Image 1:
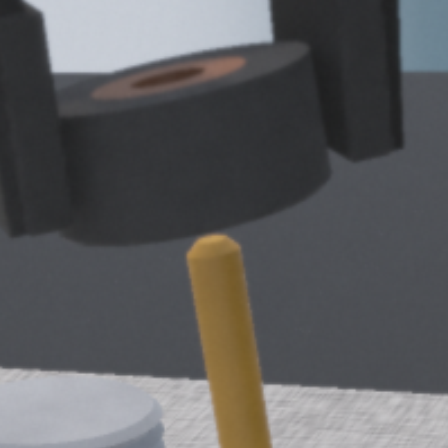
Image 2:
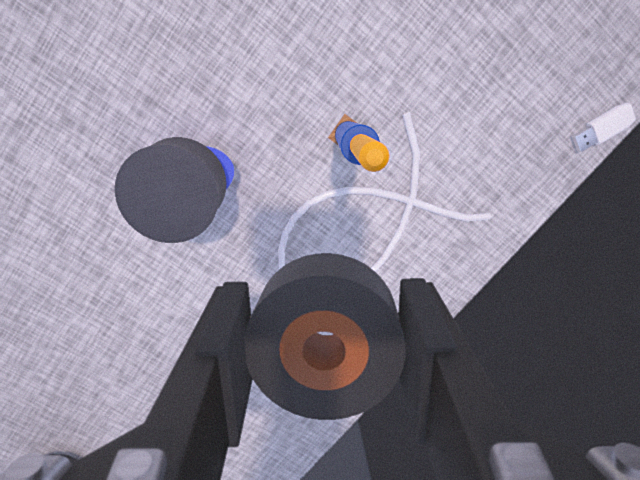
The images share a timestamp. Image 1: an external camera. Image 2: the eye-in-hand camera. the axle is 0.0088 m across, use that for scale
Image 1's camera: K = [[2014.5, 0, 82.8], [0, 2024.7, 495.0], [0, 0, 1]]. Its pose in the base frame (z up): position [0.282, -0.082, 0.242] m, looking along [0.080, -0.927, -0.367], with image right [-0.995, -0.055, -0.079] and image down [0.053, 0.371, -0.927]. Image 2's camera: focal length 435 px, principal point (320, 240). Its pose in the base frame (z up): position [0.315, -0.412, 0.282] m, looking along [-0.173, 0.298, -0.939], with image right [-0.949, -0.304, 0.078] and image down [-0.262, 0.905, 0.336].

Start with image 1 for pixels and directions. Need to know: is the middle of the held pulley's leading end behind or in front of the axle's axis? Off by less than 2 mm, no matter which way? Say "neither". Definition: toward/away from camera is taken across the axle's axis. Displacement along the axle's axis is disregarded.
In front

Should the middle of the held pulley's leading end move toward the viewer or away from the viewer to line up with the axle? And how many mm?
Away, 45 mm

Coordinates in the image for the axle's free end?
(211, 239)

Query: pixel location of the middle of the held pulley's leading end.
(194, 205)

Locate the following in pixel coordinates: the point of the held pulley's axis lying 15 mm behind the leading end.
(172, 98)

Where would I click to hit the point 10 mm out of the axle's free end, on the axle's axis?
(201, 178)

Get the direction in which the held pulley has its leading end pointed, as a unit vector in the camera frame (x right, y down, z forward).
[0.22, 0.92, 0.33]

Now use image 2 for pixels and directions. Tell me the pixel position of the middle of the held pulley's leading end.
(326, 318)

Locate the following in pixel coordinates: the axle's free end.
(374, 157)

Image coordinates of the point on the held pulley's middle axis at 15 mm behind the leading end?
(324, 345)

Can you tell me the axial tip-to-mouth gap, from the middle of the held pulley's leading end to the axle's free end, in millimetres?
15 mm

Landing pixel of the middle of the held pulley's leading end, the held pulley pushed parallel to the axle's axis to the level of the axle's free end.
(326, 296)

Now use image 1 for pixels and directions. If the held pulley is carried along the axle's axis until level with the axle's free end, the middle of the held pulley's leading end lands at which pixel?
(211, 310)

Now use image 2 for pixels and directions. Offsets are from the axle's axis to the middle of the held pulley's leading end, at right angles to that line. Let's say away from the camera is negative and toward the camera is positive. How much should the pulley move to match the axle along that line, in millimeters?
+39 mm

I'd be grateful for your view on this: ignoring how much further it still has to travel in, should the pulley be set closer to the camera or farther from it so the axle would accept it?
closer

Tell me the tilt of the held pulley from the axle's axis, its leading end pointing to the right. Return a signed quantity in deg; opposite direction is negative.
2.1

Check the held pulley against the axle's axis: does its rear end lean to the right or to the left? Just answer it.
Left
